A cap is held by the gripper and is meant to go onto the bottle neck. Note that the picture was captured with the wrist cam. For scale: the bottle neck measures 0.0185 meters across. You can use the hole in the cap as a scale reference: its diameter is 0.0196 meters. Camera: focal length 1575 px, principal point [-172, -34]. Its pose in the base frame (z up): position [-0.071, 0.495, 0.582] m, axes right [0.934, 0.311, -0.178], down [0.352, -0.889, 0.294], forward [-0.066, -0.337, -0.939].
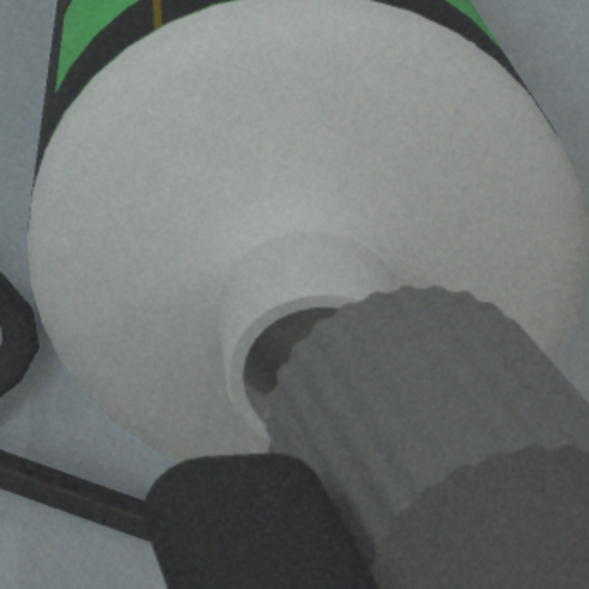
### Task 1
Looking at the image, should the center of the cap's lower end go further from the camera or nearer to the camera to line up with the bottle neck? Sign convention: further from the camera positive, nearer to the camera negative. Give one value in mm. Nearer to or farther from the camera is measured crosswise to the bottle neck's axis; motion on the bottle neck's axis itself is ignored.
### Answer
4.9

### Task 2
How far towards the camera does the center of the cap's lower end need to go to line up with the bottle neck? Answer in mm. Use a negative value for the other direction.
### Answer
-4.9

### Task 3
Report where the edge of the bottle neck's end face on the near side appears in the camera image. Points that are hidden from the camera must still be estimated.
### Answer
[302, 293]

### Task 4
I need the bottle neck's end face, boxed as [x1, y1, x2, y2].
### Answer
[225, 291, 427, 462]

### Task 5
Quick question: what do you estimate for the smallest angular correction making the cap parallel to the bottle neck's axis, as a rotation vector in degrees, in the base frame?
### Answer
[4, -12, 0]

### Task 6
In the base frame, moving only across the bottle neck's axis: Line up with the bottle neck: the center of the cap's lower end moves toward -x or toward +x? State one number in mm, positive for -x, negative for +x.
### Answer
1.9

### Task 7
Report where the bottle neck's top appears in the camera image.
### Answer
[325, 378]

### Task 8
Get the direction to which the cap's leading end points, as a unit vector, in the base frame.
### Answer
[-0.20, -0.07, -0.98]

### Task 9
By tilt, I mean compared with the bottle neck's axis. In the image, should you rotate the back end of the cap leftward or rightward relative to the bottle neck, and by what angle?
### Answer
Leftward, 12°

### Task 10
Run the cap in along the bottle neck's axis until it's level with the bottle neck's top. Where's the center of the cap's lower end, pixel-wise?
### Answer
[378, 322]

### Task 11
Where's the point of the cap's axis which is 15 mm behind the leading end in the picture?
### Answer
[481, 522]

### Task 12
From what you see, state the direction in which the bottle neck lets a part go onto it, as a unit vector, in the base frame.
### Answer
[0.00, 0.00, -1.00]

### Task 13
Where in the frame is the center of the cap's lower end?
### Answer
[404, 410]

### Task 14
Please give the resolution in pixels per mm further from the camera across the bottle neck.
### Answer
9.4

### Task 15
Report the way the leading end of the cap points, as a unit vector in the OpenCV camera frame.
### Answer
[-0.04, -0.30, 0.95]

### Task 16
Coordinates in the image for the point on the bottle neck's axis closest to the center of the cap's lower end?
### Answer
[345, 470]
